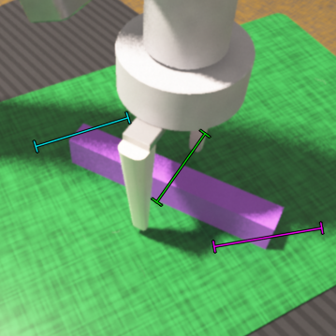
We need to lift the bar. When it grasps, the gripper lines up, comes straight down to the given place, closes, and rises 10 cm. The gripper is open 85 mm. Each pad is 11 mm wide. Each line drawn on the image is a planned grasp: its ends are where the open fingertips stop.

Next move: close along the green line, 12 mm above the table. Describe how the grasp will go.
It's held firmly, and lifts cleanly.
